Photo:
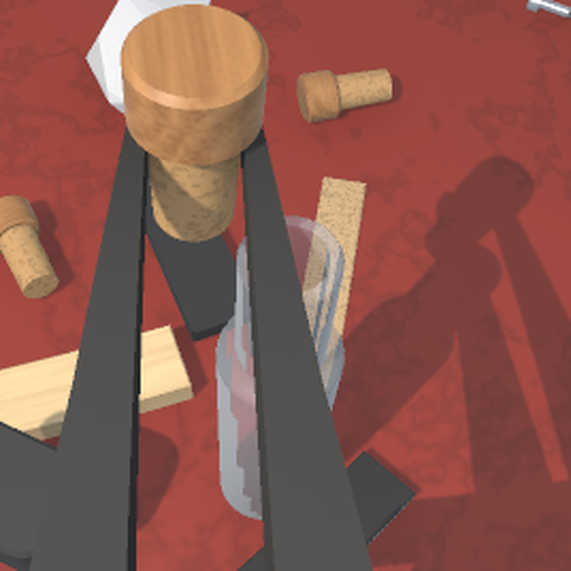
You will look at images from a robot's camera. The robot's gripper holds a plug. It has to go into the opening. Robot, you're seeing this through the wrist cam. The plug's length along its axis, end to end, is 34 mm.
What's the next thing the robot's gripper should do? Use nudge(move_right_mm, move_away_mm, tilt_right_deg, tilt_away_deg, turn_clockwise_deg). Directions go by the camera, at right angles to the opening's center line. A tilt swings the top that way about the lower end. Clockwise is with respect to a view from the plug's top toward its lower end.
nudge(15.8, 1.9, -2, 0, 0)

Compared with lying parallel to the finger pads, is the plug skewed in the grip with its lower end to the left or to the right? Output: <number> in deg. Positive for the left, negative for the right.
1

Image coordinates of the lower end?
(193, 207)

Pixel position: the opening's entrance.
(290, 259)

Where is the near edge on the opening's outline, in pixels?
(291, 293)

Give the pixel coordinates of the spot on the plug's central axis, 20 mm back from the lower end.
(194, 123)

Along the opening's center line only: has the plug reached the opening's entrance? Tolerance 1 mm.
no

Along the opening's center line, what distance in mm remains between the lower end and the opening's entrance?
17.9 mm

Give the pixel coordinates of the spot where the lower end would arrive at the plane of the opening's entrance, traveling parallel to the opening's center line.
(197, 266)

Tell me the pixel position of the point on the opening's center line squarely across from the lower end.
(297, 199)
